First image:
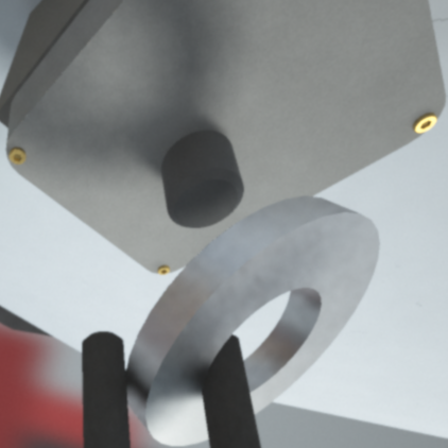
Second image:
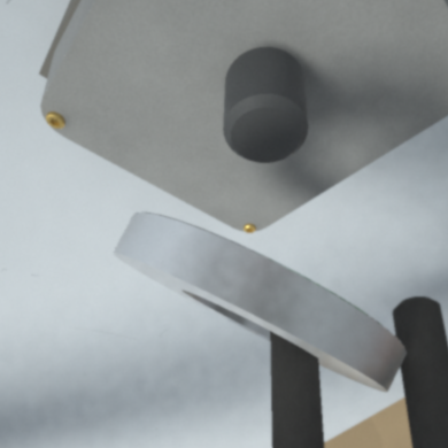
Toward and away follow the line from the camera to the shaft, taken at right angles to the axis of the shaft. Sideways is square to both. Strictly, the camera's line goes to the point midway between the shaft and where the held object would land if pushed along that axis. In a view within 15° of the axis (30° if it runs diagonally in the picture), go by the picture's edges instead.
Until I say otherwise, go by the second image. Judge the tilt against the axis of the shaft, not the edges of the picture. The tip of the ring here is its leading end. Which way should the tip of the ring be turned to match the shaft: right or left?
Left
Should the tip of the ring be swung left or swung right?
It should be swung left.
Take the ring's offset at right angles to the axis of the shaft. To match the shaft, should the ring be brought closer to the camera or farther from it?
Closer
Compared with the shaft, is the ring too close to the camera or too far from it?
Too far
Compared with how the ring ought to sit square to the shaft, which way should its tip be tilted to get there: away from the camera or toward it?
Away from the camera
